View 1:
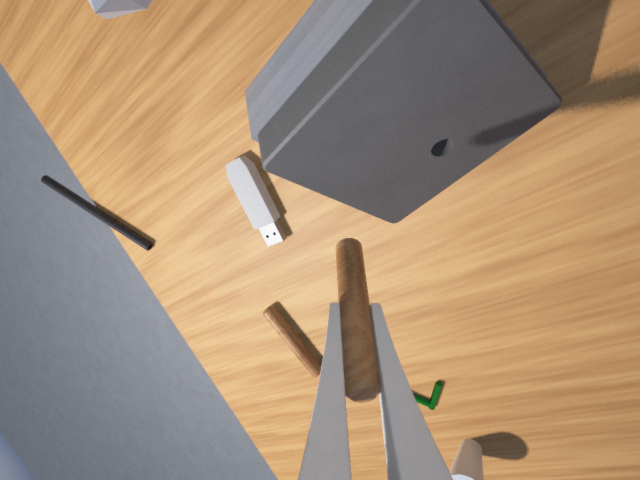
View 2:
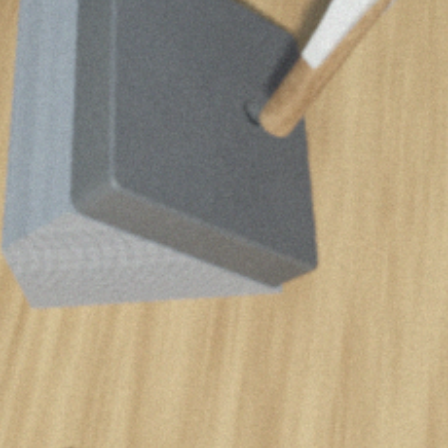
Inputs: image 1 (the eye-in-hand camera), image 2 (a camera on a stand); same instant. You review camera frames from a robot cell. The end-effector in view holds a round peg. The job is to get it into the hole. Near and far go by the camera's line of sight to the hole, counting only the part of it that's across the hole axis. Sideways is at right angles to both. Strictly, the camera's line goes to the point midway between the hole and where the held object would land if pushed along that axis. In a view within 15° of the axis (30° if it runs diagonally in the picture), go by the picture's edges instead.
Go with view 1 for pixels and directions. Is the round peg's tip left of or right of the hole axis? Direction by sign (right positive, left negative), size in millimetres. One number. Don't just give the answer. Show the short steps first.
Leading end at [348, 245], hole at [442, 147]
Gap along the axis ≈ 32.2 mm
Pushed straight in, it lands at [328, 172]
Its miss has a component of 115.2 px left
Scale that way ≈ 2.76 px/mm
Offset = 115.2 / 2.76 = 41.7 mm
Final answer: -41.7

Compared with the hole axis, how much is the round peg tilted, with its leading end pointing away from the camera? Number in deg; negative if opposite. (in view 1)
20

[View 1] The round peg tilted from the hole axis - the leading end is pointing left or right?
right

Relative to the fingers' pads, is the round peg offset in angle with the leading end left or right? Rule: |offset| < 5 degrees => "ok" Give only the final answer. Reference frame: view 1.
ok

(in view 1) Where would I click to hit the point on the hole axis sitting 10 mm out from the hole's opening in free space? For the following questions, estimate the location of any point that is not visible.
[452, 167]

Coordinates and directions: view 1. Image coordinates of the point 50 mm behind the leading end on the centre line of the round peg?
[361, 386]

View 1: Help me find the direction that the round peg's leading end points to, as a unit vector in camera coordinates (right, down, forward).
[-0.02, -0.62, 0.78]

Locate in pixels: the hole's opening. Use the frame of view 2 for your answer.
[254, 112]

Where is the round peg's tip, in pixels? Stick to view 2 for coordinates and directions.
[273, 124]

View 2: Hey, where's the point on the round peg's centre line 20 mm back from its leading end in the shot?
[312, 72]

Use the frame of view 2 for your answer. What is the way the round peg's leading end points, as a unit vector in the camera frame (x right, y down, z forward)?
[-0.42, 0.60, 0.68]

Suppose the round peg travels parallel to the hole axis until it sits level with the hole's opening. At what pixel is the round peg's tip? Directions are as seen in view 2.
[181, 175]

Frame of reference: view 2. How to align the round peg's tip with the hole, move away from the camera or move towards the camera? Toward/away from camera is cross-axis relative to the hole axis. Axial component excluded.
away

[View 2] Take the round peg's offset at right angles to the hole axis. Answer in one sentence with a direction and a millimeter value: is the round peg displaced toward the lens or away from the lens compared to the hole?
It is displaced 43.0 mm toward the lens.

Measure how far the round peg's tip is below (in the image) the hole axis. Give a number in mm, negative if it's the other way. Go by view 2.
5.3

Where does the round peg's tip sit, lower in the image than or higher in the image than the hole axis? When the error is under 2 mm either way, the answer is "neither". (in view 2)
lower
